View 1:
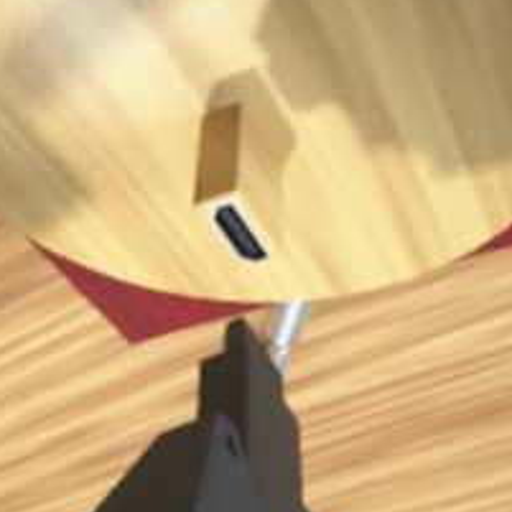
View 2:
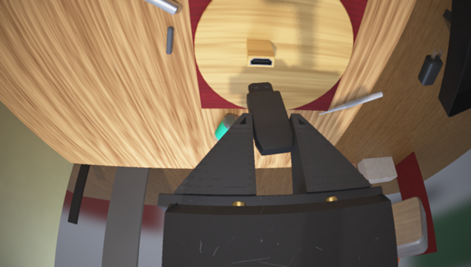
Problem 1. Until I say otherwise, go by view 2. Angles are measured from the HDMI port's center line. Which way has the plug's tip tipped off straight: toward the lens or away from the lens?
Toward the lens, by 8°.

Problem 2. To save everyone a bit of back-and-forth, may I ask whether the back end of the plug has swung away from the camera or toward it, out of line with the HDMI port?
Away

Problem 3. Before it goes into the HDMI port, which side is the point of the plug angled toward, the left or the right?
It's angled toward the left.

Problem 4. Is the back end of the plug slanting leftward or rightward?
It slants rightward.

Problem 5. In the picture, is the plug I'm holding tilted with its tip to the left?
Yes

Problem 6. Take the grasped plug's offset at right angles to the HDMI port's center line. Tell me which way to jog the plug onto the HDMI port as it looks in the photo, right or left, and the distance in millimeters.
Right, 3.3 millimeters

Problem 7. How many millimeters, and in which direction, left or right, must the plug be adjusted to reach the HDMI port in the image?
3.3 mm, right

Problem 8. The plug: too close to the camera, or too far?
Too far
